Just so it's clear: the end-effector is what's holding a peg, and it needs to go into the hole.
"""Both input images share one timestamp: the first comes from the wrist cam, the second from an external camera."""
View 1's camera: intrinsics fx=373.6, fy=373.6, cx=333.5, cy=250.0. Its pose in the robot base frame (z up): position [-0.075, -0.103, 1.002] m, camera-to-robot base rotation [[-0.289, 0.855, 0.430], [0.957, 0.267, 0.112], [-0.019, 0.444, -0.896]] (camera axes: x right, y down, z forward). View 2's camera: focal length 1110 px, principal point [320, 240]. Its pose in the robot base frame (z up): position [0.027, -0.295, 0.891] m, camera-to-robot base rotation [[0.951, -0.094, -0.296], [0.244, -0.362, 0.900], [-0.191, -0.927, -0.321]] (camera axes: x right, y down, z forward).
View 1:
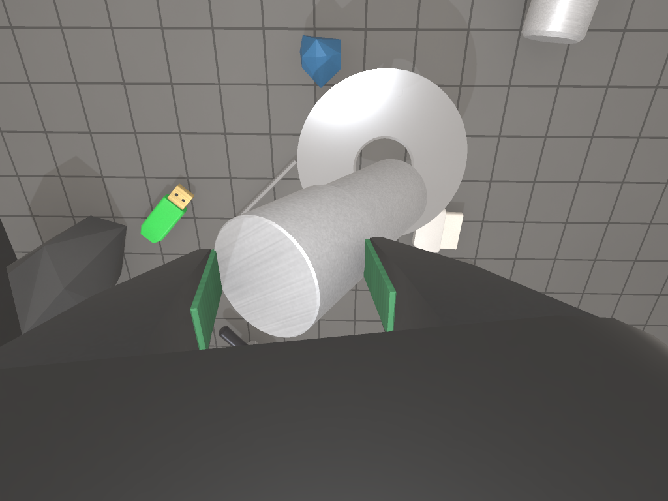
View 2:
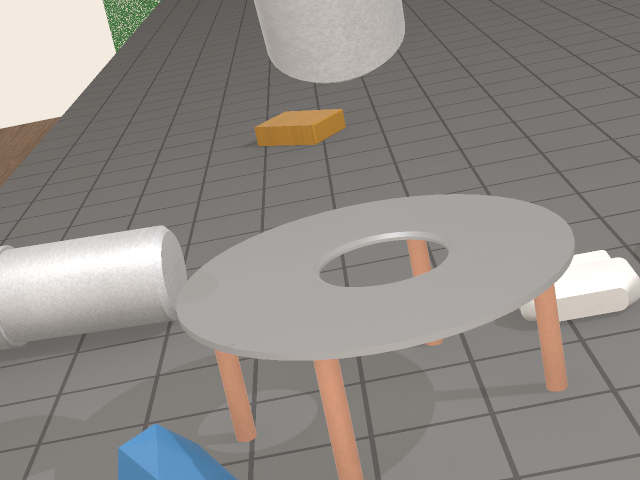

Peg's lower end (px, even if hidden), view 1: [393, 194]
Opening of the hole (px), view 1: [383, 167]
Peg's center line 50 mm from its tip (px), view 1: [332, 234]
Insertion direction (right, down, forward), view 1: [0.02, -0.44, 0.90]
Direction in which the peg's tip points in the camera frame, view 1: [0.50, -0.36, 0.78]
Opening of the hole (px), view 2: [382, 257]
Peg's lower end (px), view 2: [337, 43]
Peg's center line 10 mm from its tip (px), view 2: [329, 4]
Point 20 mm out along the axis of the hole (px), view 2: [367, 174]
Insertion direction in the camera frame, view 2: [0.19, 0.93, 0.32]
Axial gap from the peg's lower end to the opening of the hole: 49.7 mm
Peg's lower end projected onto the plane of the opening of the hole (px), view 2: [378, 260]
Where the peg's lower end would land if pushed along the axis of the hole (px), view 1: [382, 165]

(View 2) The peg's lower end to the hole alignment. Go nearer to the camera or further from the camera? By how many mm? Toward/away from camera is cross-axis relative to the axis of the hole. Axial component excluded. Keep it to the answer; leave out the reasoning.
Further, 0.8 mm

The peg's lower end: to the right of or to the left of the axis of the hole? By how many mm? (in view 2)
Left, 1.1 mm

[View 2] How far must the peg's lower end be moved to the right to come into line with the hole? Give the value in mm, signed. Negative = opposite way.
1.1

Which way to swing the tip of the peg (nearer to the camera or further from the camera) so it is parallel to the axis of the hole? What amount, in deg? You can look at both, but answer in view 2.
Nearer, 29°
